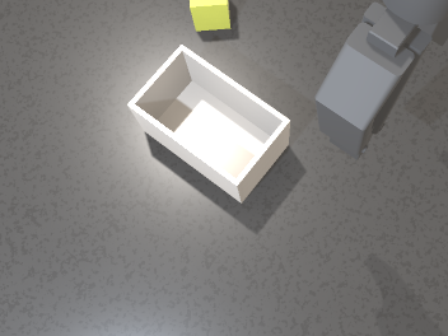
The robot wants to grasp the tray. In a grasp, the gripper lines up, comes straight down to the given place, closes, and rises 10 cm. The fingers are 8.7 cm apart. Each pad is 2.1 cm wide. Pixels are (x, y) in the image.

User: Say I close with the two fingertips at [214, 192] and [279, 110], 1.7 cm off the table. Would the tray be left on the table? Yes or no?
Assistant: No
